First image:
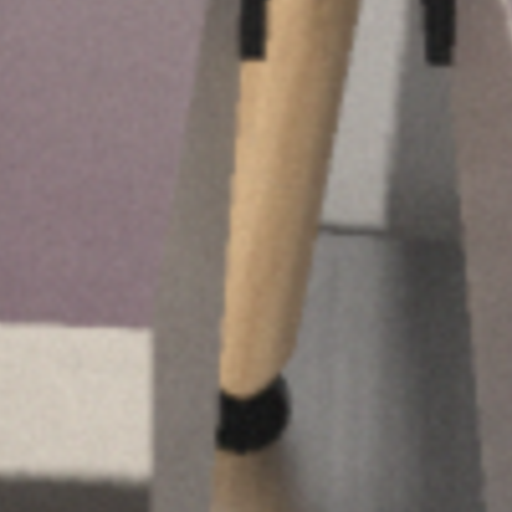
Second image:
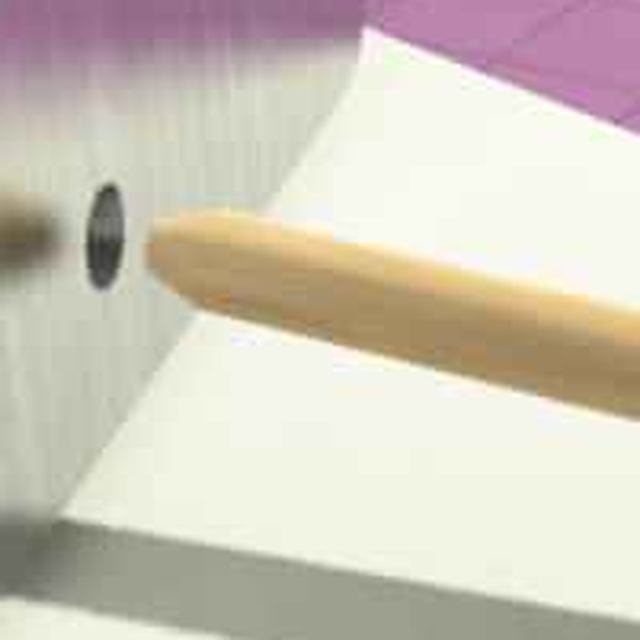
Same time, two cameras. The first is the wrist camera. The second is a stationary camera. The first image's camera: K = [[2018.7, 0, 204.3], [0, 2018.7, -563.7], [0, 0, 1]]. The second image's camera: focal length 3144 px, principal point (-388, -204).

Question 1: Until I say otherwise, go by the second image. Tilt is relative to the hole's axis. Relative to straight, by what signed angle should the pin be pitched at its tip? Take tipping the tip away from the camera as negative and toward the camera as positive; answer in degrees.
+3°
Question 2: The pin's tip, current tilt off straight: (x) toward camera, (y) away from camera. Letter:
y
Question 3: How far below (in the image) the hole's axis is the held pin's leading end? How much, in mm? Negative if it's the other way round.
0.3
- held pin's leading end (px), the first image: (241, 371)
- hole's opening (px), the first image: (240, 403)
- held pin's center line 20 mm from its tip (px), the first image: (271, 194)
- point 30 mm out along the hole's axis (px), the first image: (234, 160)
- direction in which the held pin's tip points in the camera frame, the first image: [-0.10, 0.86, 0.50]
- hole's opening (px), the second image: (105, 237)
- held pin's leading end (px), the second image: (157, 246)
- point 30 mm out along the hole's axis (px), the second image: (521, 281)
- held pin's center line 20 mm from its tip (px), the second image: (422, 311)
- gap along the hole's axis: 3.9 mm
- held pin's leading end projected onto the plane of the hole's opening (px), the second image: (105, 241)
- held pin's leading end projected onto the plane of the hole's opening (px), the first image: (241, 400)
